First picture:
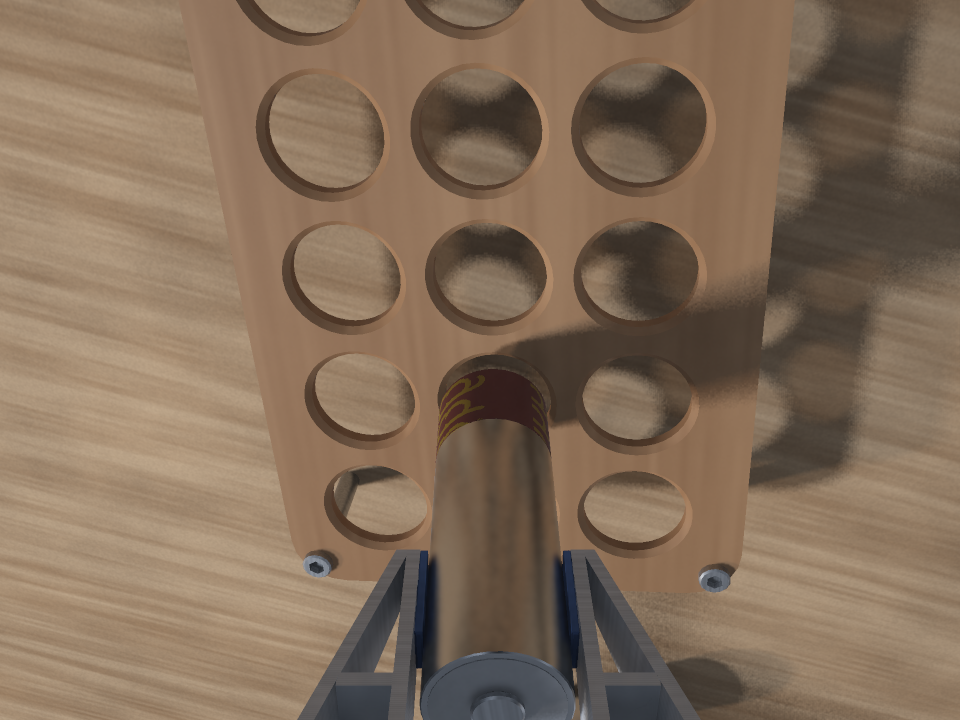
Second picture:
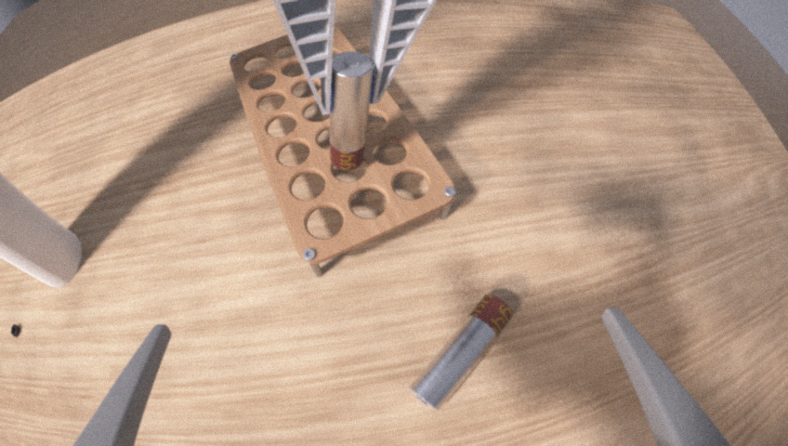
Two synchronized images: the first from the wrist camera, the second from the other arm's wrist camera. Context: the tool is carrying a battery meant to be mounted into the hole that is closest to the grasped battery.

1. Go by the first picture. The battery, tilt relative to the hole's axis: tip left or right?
Left
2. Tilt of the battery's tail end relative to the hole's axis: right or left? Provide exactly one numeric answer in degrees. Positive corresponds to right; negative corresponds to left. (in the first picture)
7
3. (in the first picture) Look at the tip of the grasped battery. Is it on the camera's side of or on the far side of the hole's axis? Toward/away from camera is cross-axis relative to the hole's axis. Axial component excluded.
Camera's side
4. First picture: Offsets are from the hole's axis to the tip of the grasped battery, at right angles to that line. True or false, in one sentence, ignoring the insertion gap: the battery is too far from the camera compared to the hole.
False, it is not too far from the camera.
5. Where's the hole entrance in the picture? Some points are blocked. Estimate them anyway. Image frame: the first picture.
[496, 403]
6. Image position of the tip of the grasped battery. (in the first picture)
[492, 413]
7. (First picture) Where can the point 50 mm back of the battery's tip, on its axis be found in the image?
[495, 599]
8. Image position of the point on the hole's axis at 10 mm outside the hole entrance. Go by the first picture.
[491, 432]
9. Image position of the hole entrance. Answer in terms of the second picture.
[349, 166]
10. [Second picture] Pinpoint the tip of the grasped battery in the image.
[347, 156]
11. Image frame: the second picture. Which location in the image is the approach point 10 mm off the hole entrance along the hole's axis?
[348, 156]
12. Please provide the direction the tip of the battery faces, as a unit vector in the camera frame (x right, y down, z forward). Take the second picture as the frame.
[-0.12, 0.49, 0.86]
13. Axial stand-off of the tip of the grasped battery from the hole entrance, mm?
7 mm
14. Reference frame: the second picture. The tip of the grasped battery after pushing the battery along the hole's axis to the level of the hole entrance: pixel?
[348, 163]
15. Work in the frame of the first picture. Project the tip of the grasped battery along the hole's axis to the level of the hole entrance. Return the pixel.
[496, 394]
